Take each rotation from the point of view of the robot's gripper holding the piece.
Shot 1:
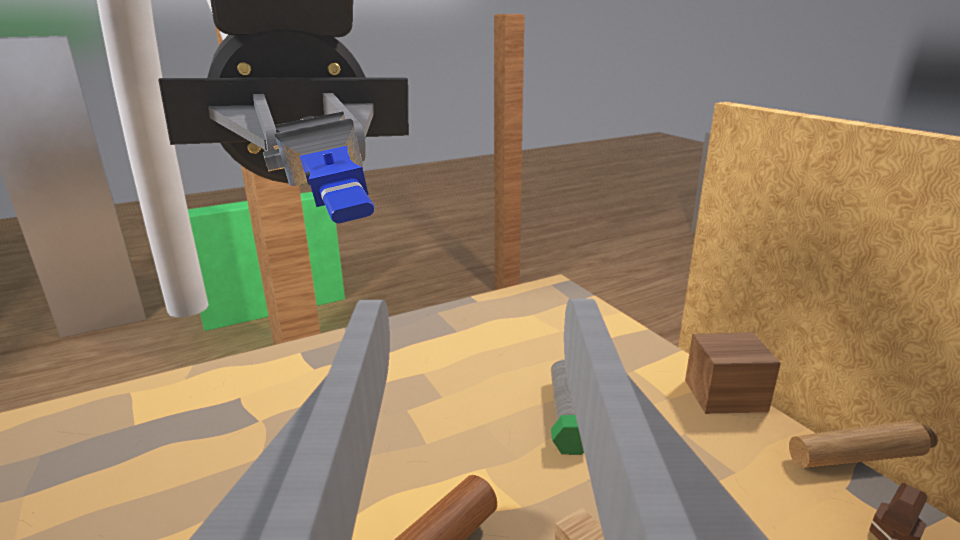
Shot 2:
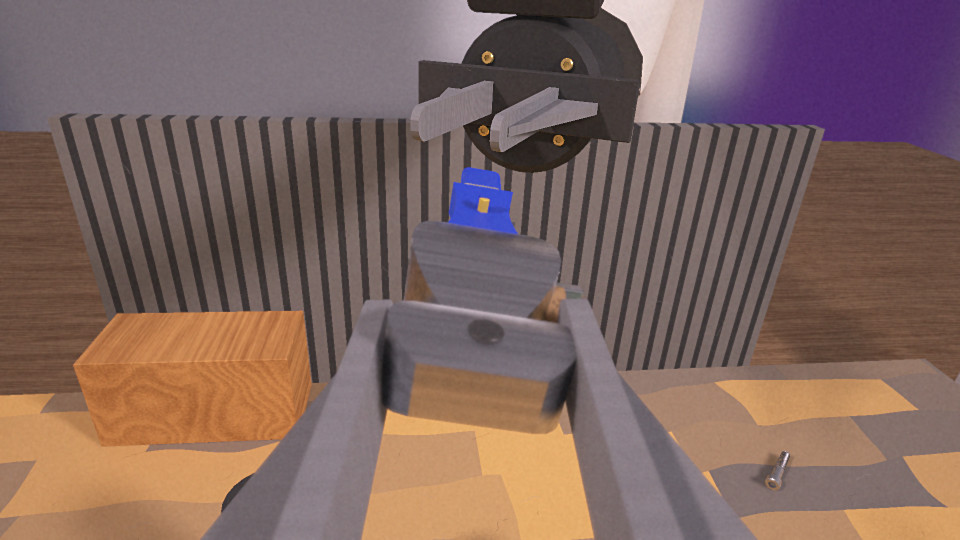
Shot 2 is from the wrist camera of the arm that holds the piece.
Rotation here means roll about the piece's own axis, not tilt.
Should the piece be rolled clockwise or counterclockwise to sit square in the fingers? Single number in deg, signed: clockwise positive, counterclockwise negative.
-10.0
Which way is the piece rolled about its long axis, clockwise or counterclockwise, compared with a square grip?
Clockwise
